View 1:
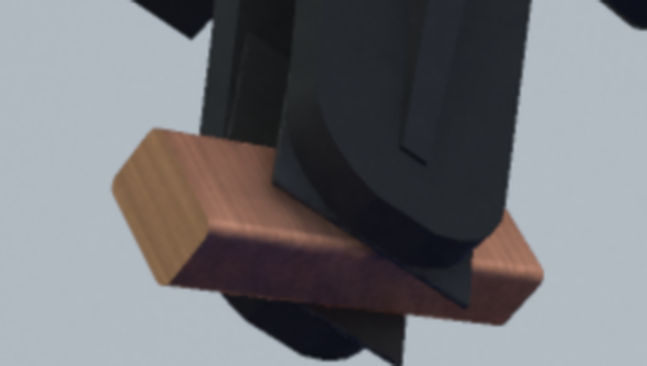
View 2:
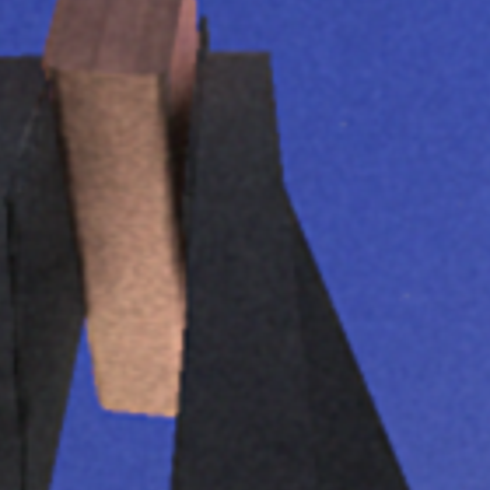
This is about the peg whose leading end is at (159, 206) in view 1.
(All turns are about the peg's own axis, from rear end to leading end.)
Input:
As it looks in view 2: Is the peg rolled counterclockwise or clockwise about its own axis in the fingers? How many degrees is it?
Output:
7 degrees clockwise
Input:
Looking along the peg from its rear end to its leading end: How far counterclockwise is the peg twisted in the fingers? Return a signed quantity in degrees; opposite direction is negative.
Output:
-7
